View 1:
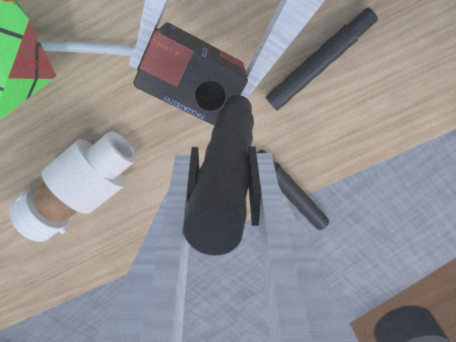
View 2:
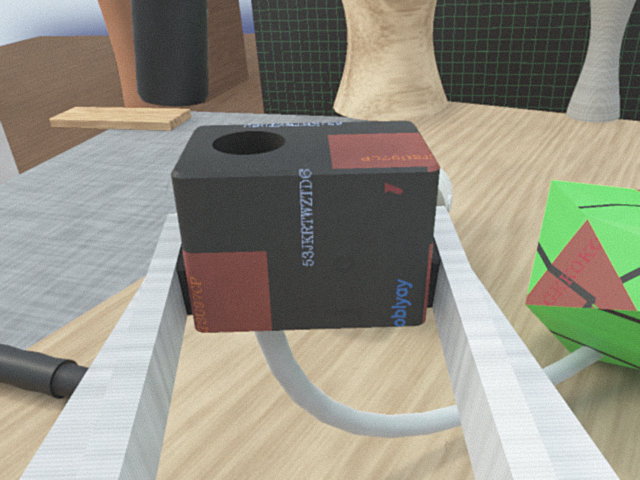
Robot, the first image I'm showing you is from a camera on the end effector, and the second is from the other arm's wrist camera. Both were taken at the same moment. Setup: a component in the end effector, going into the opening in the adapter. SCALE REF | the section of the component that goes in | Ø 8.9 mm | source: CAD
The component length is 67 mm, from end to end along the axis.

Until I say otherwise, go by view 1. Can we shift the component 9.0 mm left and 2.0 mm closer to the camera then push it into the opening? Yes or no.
No. Tilt the component's back end 5.8° right, pivoting on its tip. Then make that move, and slide it straight in.
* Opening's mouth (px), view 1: x=210, y=96
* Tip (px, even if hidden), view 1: x=238, y=107
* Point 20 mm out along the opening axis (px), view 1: x=208, y=115
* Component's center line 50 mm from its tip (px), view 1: x=222, y=182
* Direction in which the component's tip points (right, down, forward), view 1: [0.09, -0.45, 0.89]
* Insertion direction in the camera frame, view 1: [-0.01, -0.45, 0.89]
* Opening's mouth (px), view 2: x=249, y=142
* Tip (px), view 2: x=173, y=99
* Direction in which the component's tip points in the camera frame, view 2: [-0.07, 0.90, 0.43]
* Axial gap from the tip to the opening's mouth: 6.8 mm
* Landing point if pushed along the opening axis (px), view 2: x=181, y=149
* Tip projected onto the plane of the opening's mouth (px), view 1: x=237, y=101
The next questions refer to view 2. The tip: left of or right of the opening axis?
Left
